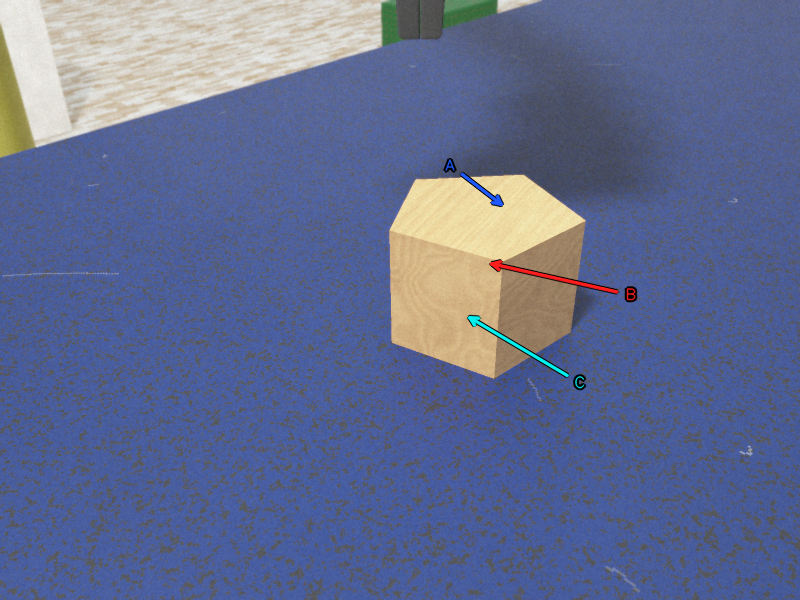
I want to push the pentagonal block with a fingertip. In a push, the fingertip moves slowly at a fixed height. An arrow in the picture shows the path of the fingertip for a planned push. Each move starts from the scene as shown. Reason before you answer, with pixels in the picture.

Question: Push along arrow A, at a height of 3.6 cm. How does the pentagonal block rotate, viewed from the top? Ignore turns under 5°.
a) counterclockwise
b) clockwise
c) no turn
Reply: Center of mass: (479, 268)
Path: (462, 174) to (501, 204)
Looking along the push, its line passes 1.6 cm left of the center of mass.
Pushing on the left turns it clockwise.
Answer: b

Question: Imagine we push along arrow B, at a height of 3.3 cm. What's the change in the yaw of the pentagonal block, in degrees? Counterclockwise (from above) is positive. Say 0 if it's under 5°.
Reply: Center of mass: (479, 268)
Path: (616, 291) to (492, 263)
Looking along the push, its line passes 1.5 cm left of the center of mass.
Pushing on the left turns it clockwise.
Answer: -23
